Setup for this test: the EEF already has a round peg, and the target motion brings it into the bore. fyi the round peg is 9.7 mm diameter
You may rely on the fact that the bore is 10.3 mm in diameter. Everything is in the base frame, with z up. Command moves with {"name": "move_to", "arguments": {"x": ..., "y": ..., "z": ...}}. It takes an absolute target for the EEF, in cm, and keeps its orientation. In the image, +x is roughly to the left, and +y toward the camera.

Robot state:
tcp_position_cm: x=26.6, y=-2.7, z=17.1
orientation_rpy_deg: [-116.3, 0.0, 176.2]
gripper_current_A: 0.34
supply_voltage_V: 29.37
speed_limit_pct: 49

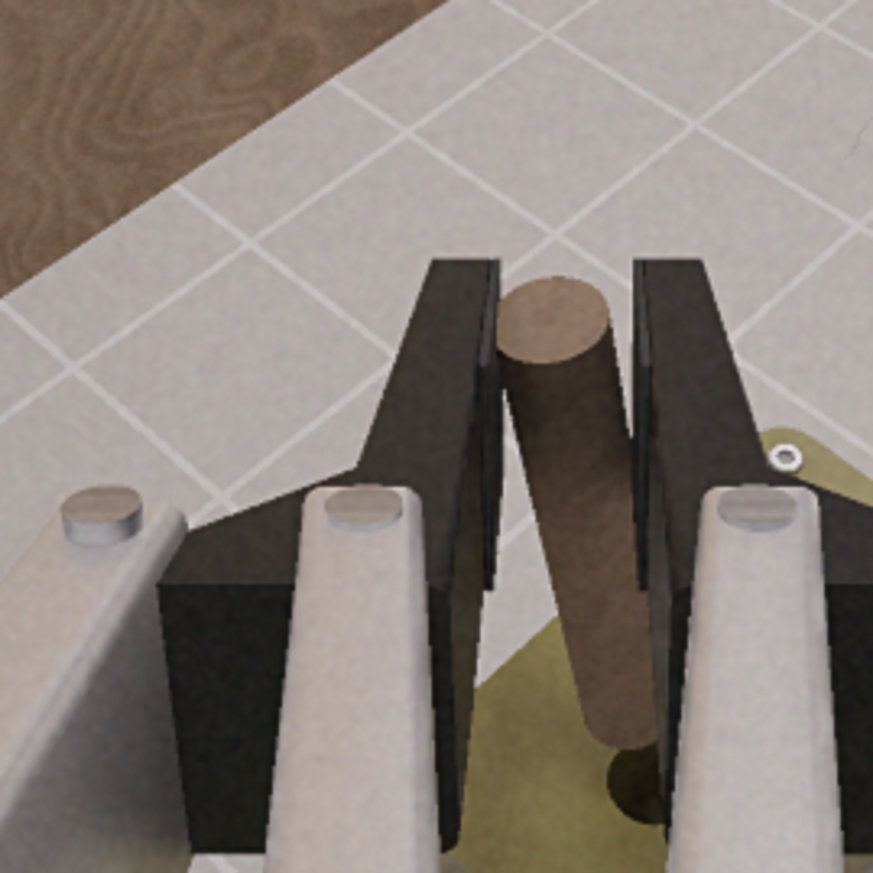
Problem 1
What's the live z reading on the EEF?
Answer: 17.1 cm
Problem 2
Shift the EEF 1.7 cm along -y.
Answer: {"name": "move_to", "arguments": {"x": 26.6, "y": -4.4, "z": 17.1}}
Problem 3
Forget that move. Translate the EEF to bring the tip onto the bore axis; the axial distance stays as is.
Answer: {"name": "move_to", "arguments": {"x": 26.3, "y": -2.4, "z": 17.1}}
